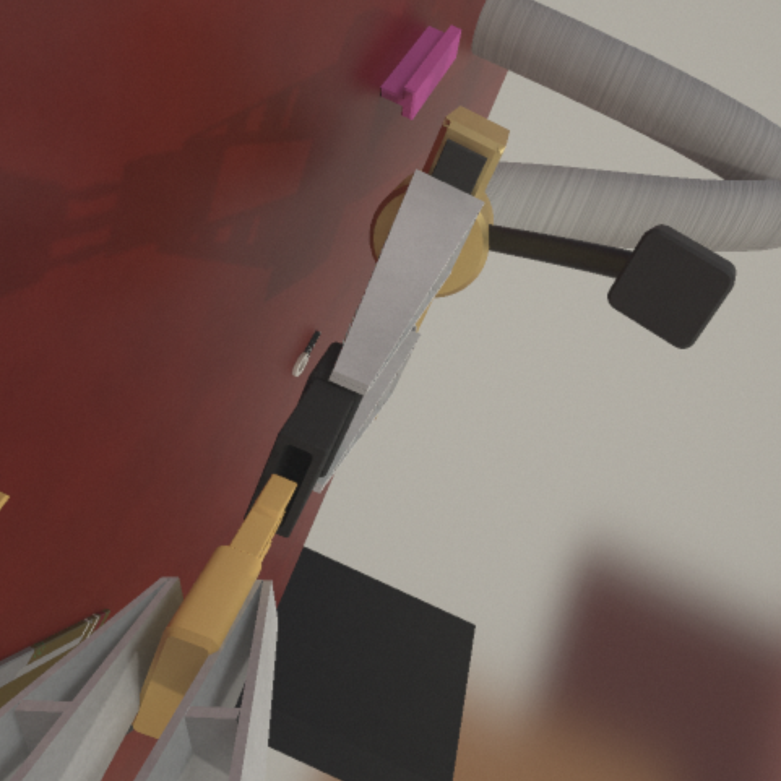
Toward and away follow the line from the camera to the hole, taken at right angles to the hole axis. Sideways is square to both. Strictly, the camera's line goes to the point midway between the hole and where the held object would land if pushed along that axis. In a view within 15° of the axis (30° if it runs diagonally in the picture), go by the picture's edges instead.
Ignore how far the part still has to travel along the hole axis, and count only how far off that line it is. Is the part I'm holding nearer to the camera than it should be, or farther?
It's farther than it should be.
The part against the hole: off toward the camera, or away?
away
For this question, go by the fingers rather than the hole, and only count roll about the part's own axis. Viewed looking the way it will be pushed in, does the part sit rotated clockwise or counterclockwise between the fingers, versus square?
clockwise
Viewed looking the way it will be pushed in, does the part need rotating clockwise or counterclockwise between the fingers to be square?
counterclockwise
